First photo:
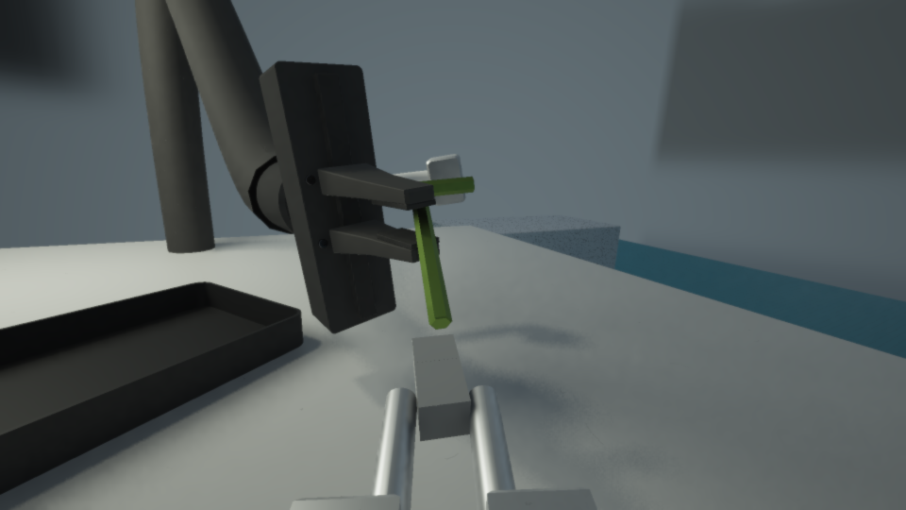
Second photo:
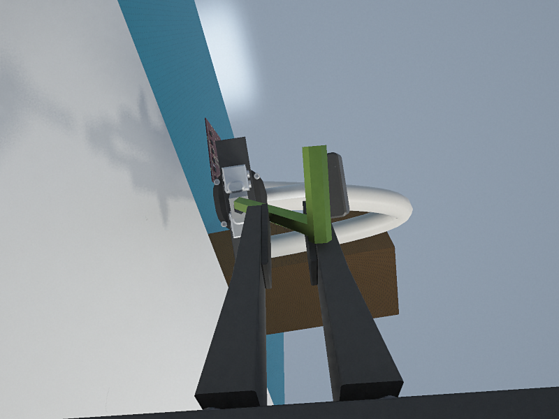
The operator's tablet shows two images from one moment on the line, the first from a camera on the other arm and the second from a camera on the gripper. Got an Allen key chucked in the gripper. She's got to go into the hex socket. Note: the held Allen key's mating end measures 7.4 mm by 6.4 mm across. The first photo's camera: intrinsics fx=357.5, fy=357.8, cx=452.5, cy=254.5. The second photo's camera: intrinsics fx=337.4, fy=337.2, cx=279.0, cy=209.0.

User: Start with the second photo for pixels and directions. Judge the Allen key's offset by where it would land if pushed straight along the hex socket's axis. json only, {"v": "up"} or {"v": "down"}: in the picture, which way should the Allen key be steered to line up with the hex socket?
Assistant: {"v": "down"}
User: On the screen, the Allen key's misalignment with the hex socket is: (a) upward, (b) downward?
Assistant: (a) upward
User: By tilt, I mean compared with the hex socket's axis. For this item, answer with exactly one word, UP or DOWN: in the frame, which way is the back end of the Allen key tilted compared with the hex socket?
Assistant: UP
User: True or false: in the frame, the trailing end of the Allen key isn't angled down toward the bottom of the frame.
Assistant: True
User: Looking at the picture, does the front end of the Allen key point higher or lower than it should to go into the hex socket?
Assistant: lower
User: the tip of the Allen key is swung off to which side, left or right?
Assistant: left
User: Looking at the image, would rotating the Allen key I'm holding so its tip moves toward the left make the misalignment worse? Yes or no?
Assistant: Yes
